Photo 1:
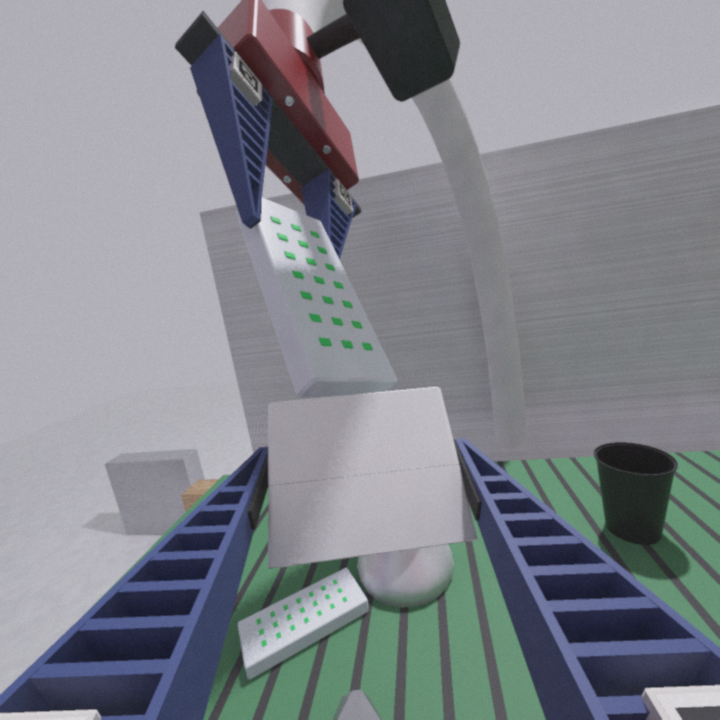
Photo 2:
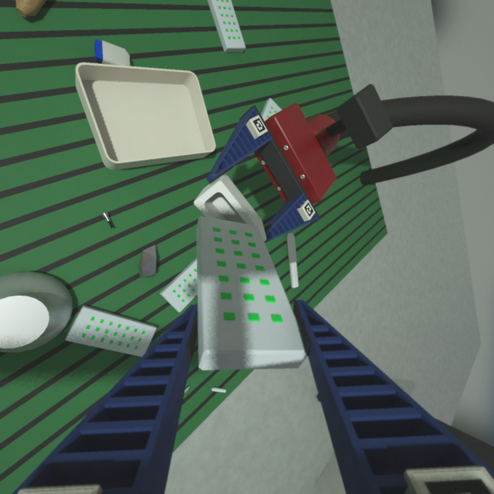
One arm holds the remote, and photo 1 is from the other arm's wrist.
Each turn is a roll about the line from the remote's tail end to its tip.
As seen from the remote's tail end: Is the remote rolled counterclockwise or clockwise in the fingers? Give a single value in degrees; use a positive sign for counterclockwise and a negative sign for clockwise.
-19
